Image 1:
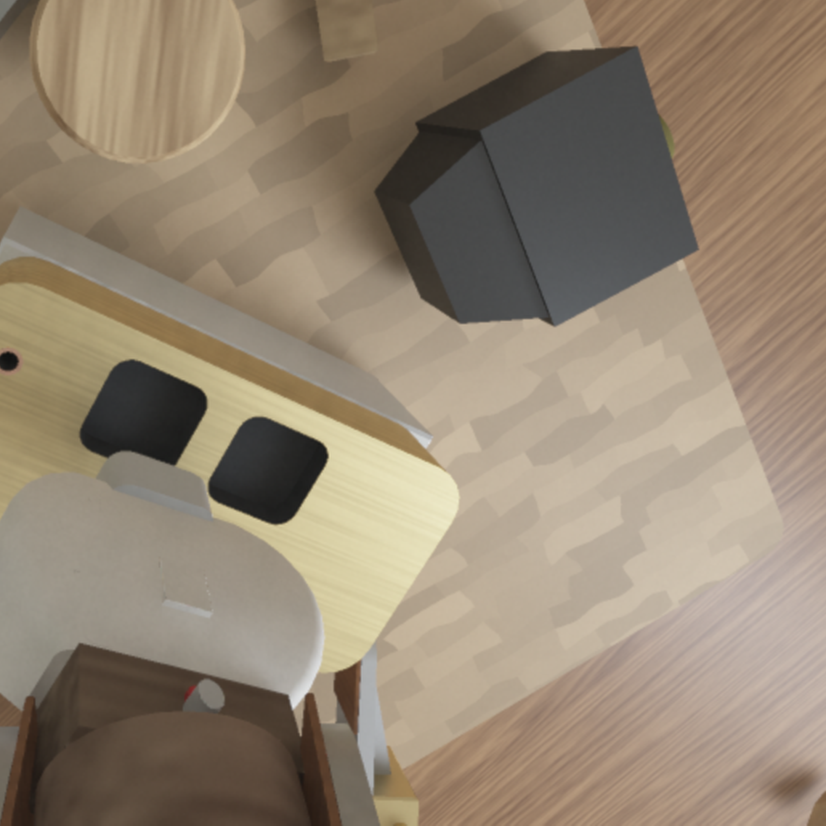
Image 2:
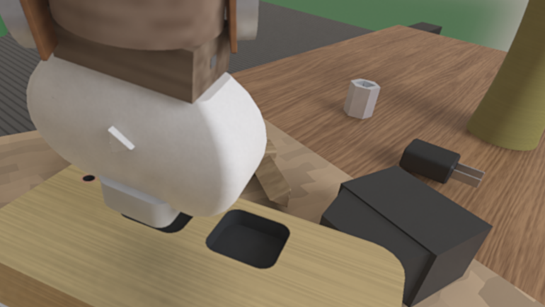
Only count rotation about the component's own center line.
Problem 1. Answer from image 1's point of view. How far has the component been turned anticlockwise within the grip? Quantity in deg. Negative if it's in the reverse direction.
-28.0

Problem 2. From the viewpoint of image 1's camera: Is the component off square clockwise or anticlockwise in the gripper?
Clockwise

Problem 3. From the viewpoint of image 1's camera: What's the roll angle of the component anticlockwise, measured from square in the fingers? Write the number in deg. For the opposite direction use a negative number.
-28.0
